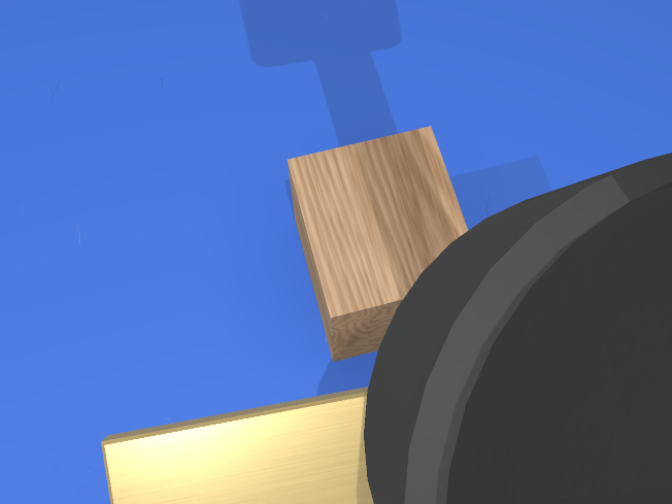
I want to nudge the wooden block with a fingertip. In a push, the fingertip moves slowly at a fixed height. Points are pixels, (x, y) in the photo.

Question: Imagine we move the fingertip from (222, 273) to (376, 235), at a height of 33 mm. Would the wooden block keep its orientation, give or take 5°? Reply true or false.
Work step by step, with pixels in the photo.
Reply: In the photo, it goes mostly right.
The center of mass is at (381, 246). Projected to the push's height, it's at (382, 234).
The push's line passes through the center of mass.
Pushing right, through the center of mass, slides it with almost no turn.
Answer: true
